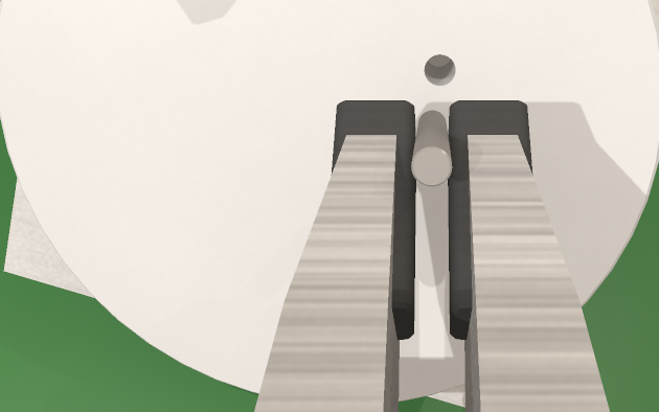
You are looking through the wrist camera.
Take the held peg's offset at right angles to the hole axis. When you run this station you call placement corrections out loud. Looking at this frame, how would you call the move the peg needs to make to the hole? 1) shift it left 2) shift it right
2
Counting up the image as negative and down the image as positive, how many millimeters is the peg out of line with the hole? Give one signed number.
+8 mm
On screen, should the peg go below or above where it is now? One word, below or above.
above
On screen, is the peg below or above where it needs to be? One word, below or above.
below
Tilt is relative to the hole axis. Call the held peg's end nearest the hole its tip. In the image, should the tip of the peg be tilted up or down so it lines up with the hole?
up
